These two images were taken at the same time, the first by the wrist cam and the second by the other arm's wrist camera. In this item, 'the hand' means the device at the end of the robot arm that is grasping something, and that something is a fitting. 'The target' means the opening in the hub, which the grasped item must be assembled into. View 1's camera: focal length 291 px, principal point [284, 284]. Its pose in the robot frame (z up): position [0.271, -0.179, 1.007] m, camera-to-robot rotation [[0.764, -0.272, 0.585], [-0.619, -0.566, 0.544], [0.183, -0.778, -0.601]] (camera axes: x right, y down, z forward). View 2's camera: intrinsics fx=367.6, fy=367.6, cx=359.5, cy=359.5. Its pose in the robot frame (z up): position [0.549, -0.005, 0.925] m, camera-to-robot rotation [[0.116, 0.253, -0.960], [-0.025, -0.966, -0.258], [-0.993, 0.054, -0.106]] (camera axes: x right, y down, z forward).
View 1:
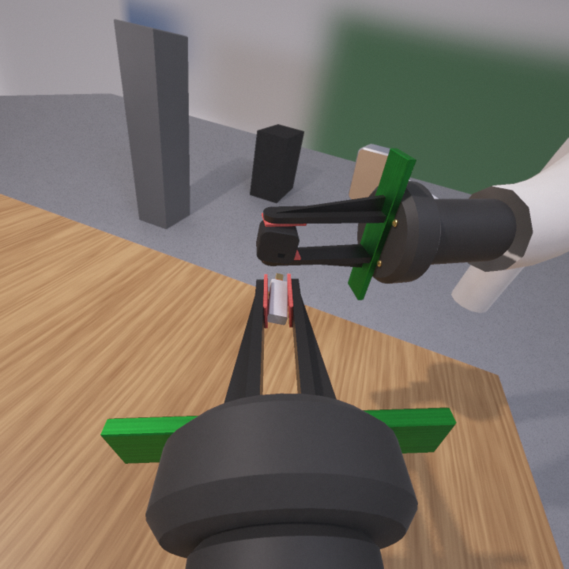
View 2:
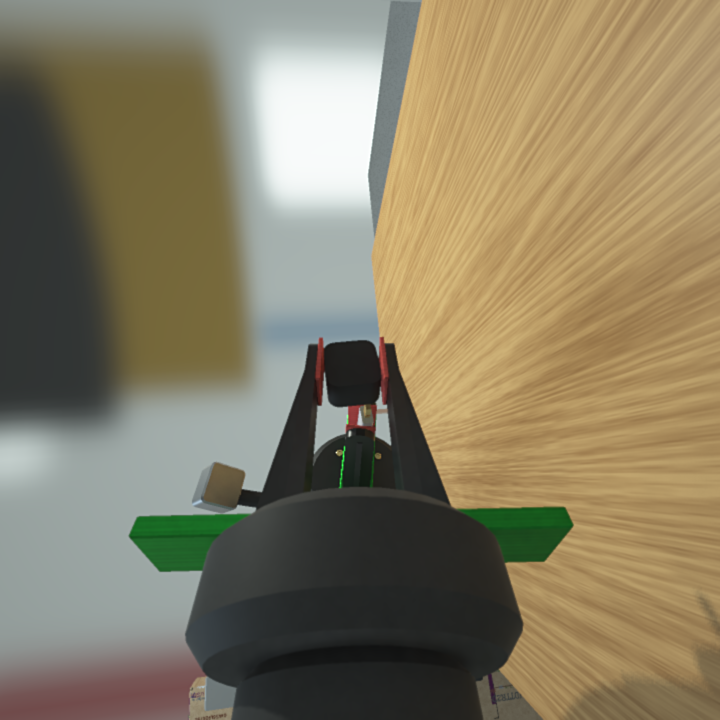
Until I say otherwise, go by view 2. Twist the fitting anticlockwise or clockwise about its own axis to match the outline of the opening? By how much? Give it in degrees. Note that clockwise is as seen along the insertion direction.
Hard to tell from this view: probably between 12° clockwise and 20° anticlockwise. I'd look again from closer, or from another side.
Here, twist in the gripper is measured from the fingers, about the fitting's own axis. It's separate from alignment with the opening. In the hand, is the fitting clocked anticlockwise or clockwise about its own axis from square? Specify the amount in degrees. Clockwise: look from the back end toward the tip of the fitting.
Hard to tell from this view: somewhere between 33° clockwise and 1° clockwise. A closer look or another angle would help.
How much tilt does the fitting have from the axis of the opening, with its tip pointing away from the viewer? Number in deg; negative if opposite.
-6
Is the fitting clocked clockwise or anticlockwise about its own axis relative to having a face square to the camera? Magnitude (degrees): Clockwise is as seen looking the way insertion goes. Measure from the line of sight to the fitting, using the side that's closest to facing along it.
Unclear from this view: probably between 32° clockwise and 0°. A closer look or another angle would help.
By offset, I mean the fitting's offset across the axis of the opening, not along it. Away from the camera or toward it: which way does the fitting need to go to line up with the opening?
toward
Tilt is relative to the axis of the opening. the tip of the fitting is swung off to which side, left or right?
right
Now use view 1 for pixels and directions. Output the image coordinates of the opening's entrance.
[281, 255]
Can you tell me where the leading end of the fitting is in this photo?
[279, 275]
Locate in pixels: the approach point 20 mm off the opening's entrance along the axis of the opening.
[284, 274]
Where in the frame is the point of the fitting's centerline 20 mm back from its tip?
[278, 295]
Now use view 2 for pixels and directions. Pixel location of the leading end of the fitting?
[368, 405]
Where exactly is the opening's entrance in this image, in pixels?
[363, 388]
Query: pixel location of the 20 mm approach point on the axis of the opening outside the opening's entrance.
[362, 412]
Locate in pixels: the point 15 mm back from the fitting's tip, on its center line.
[365, 419]
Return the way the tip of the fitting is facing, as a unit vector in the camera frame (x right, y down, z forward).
[0.07, -0.58, -0.81]
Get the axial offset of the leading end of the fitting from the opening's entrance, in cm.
1.7
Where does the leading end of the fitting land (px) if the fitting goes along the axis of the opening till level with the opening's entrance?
[369, 384]
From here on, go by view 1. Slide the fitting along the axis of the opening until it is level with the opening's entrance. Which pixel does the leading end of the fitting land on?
[277, 259]
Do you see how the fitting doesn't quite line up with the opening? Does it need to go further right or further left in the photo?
It needs to go further right.
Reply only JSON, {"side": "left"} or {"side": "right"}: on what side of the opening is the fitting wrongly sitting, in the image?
{"side": "left"}
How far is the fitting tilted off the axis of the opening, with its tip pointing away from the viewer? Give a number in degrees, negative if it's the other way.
3
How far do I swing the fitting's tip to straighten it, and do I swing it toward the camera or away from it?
3°, toward the camera
